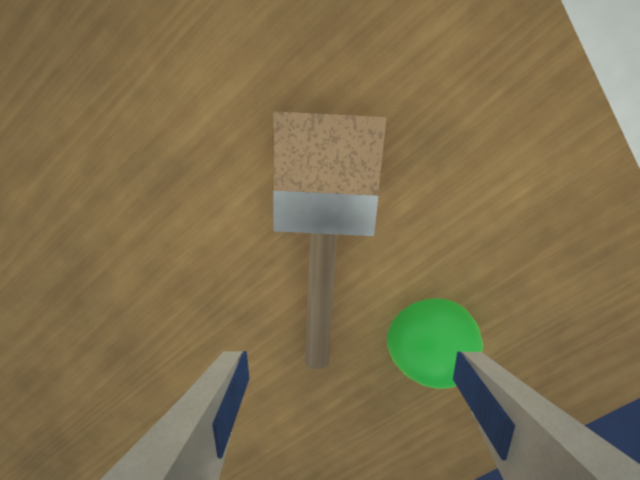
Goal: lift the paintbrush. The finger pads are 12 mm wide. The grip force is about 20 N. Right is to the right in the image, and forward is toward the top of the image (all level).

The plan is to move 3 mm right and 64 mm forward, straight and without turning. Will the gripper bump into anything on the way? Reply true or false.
false
